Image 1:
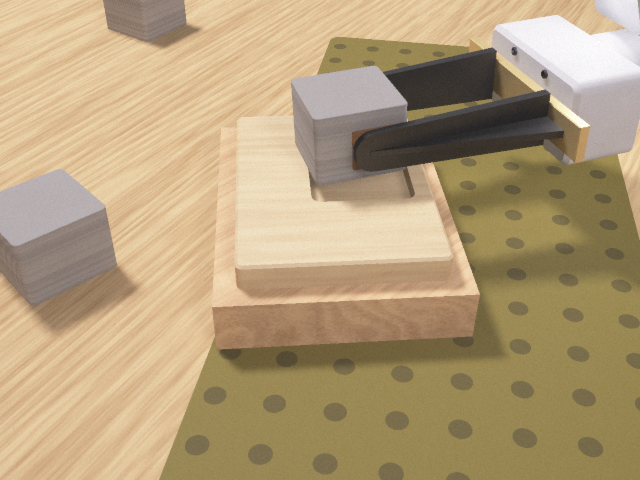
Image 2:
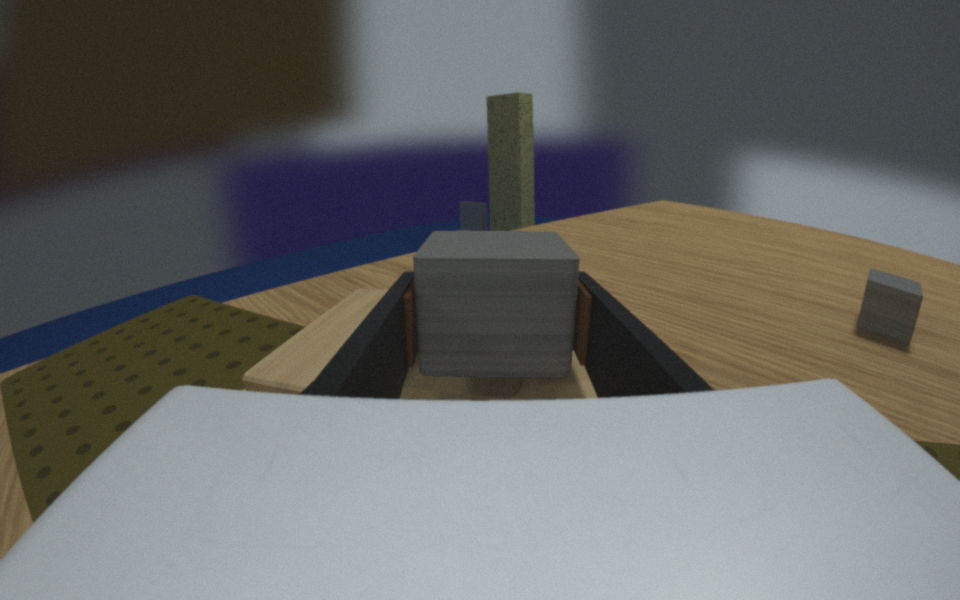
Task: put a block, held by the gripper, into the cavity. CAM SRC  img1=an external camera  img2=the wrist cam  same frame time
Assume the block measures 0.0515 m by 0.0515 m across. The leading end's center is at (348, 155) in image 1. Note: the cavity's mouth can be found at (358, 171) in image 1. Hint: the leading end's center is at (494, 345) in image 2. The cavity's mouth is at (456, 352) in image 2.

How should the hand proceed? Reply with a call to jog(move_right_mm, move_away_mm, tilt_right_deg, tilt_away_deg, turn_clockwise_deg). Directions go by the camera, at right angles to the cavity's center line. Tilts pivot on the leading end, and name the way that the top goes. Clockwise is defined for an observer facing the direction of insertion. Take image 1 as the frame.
jog(5.8, -13.4, 3, -1, 11)
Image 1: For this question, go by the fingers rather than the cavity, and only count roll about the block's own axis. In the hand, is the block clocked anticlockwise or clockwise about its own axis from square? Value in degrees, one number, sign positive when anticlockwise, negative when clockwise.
-1
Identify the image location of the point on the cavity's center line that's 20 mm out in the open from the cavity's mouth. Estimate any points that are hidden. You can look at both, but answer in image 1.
(359, 140)
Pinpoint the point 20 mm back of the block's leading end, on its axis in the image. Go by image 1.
(348, 124)
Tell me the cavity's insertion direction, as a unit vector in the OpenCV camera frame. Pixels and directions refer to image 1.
[-0.01, 0.79, 0.61]
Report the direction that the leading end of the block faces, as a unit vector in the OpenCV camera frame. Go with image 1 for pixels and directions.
[0.04, 0.80, 0.60]
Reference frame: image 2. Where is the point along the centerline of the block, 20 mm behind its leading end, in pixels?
(495, 296)
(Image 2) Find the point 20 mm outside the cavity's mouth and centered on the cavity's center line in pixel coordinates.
(454, 304)
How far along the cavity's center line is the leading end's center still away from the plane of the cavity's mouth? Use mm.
2.2 mm
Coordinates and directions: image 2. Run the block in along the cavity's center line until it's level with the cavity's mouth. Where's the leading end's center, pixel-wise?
(494, 350)
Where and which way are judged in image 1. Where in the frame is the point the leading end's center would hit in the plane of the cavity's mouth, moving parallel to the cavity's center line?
(348, 158)
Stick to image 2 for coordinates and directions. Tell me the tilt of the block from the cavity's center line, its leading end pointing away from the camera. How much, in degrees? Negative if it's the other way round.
-2
